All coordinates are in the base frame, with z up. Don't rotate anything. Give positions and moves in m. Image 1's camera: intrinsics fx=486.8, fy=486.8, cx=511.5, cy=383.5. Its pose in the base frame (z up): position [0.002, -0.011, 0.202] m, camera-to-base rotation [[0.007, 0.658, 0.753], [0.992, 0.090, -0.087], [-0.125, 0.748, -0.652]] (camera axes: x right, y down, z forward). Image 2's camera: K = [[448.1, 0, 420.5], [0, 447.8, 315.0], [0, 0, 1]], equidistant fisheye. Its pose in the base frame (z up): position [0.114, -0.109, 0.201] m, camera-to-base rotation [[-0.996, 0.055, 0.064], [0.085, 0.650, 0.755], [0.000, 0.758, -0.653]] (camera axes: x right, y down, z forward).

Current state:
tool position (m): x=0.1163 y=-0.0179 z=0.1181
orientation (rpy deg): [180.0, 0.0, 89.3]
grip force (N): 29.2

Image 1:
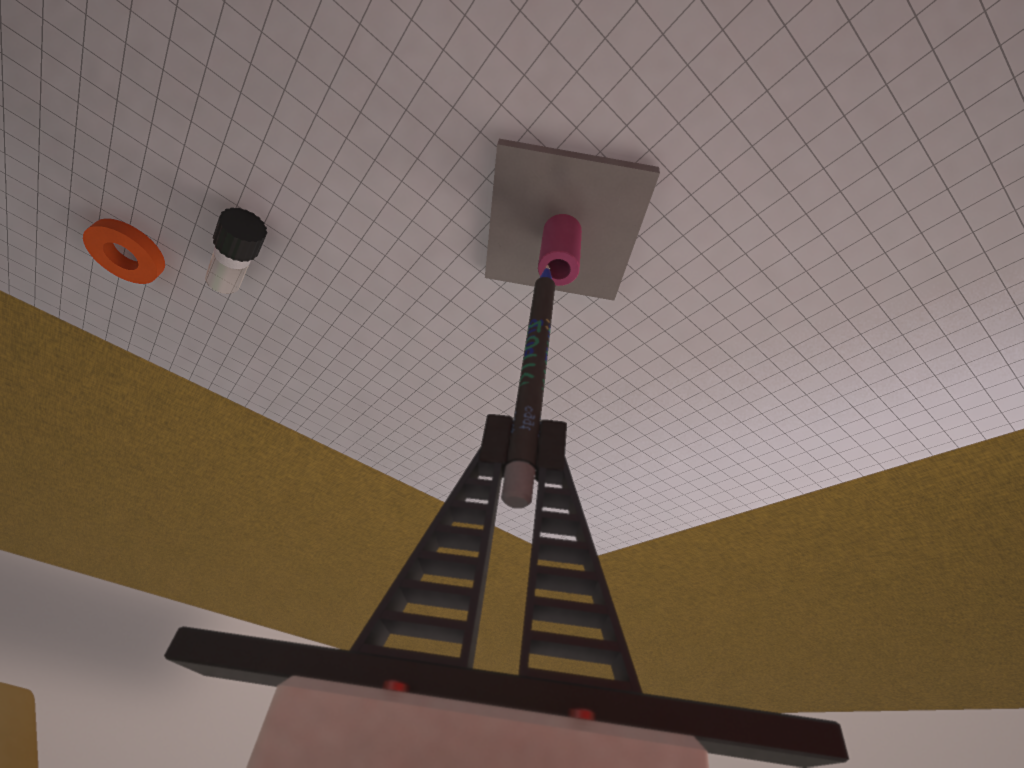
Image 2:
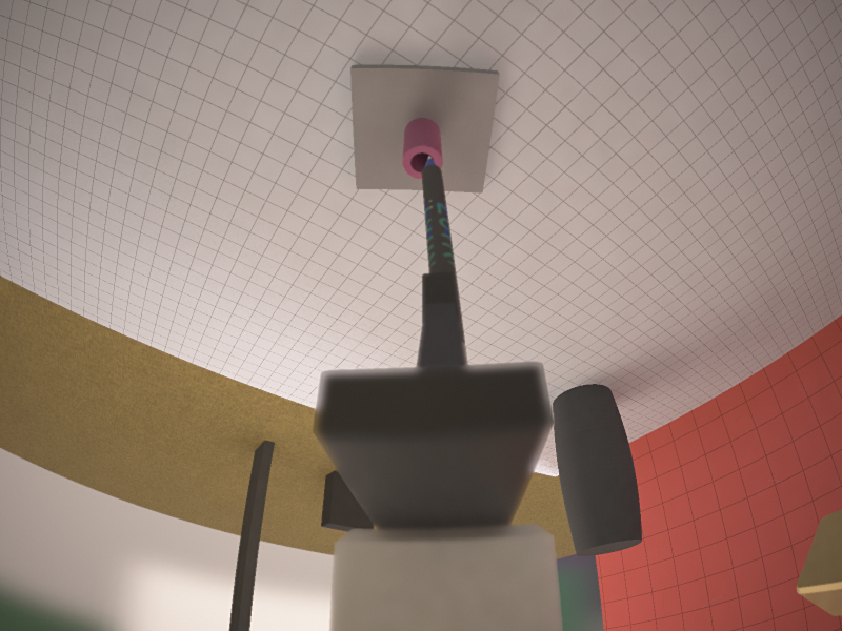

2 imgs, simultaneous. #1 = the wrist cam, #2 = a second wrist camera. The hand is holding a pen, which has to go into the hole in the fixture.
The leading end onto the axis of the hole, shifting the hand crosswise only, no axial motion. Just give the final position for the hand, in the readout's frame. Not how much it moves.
x=0.1197 y=-0.0135 z=0.1181
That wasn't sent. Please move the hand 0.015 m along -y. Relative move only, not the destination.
x=0.0000 y=-0.0150 z=0.0000
